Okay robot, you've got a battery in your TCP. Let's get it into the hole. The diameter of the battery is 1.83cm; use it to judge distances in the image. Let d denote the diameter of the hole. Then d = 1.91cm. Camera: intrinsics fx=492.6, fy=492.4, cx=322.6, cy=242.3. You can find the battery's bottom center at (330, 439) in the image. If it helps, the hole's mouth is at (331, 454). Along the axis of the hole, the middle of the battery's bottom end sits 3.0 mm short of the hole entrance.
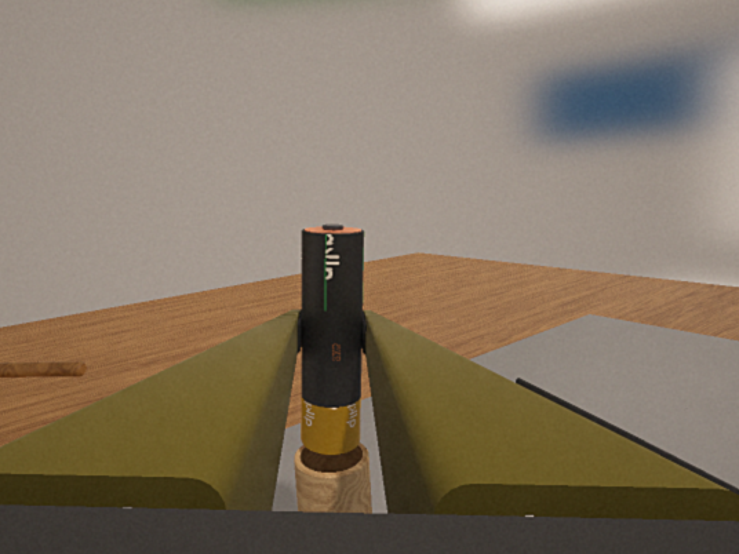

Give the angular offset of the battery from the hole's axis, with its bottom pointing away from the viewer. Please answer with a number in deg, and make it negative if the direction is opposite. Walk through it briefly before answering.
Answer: Bottom at (330, 439)
50 mm back along its center line: (332, 280)
If it were straight, that would be at (320, 279)
The difference has a component of 0.5 px toward the viewer
At about 0.65 px/mm, that's 0.5 / 0.65 = 0.8 mm
Its top leans asin(0.8 / 50) = 1° that way, so its bottom points away from the viewer
Answer: +1

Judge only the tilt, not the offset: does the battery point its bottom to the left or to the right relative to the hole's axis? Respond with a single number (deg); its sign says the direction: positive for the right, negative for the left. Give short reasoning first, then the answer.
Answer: Bottom at (330, 439)
50 mm back along its center line: (332, 280)
If it were straight, that would be at (320, 279)
The difference has a component of 12.2 px to the right
At about 3.38 px/mm, that's 12.2 / 3.38 = 3.6 mm
Its top leans asin(3.6 / 50) = 4° that way, so its bottom points to the left
Answer: -4
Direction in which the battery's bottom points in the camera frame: [-0.01, 0.99, 0.13]
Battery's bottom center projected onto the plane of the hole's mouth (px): (331, 448)
